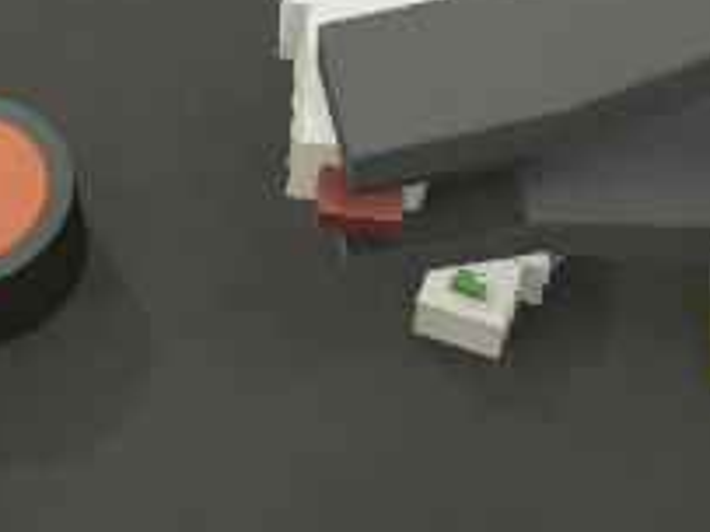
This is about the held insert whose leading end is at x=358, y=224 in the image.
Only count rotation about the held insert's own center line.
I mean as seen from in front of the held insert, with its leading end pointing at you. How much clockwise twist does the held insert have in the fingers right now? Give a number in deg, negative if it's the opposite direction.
9
